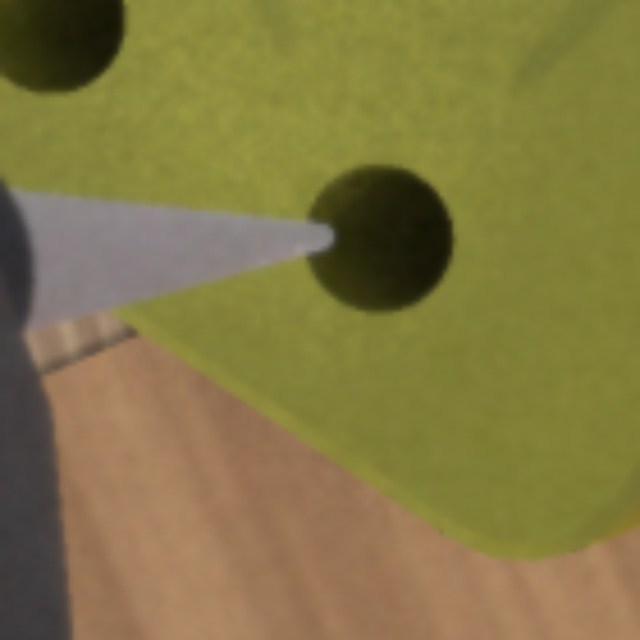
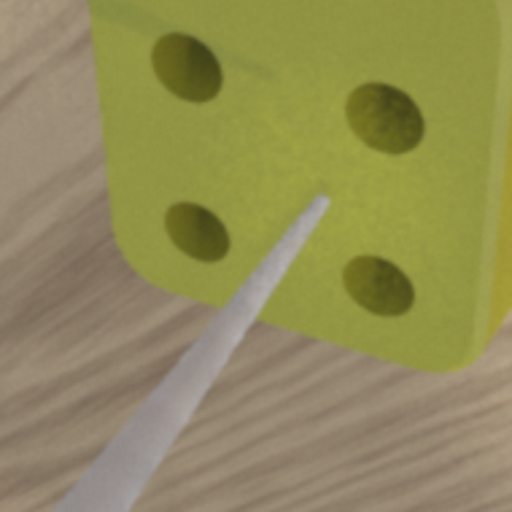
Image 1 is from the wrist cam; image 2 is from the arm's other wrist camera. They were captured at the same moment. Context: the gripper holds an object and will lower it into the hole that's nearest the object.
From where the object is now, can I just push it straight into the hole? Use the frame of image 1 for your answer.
Yes. It's lined up and straight, so guide it straight in.
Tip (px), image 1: (320, 236)
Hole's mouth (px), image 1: (379, 238)
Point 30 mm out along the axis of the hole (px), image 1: (155, 231)
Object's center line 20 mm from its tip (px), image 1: (172, 248)
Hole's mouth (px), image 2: (384, 119)
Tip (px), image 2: (322, 200)
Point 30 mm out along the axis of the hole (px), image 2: (175, 400)
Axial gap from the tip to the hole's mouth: 9.3 mm
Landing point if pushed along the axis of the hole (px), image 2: (384, 118)
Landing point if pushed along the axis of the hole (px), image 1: (380, 238)
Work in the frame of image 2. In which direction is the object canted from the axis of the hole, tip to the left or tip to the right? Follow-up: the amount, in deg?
0.0°
